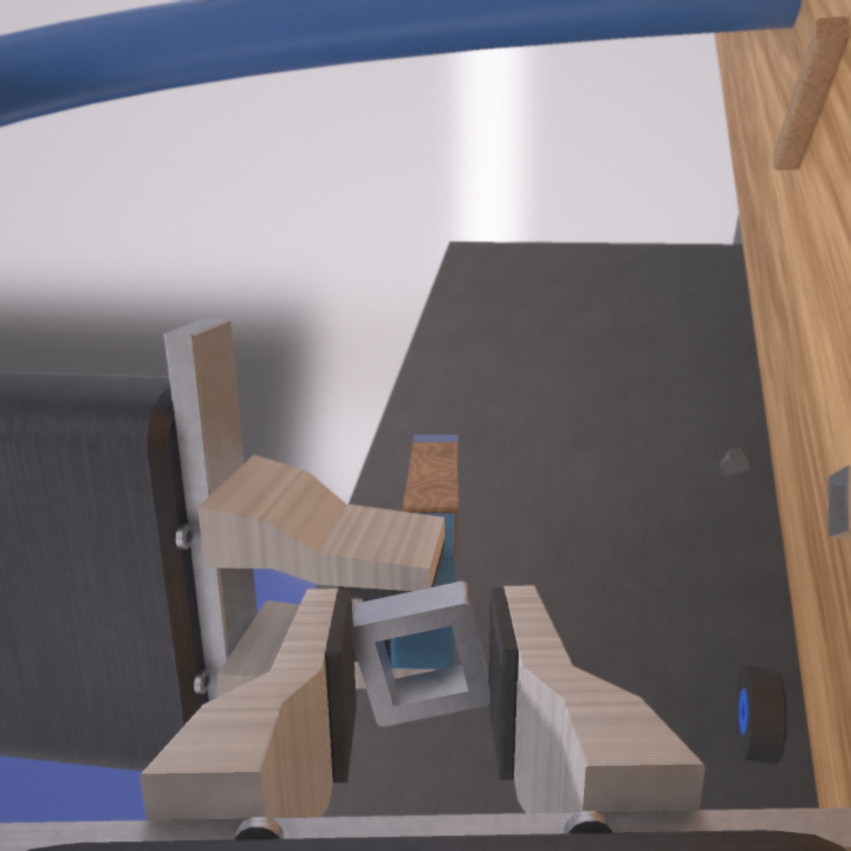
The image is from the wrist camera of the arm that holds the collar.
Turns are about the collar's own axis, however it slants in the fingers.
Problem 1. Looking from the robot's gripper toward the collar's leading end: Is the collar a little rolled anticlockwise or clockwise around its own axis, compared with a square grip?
anticlockwise
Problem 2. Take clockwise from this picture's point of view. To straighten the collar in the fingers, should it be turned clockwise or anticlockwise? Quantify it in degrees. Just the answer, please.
clockwise, 12°
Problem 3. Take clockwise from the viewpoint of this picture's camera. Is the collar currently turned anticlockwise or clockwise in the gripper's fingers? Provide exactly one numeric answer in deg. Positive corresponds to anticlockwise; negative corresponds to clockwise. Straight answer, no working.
+12
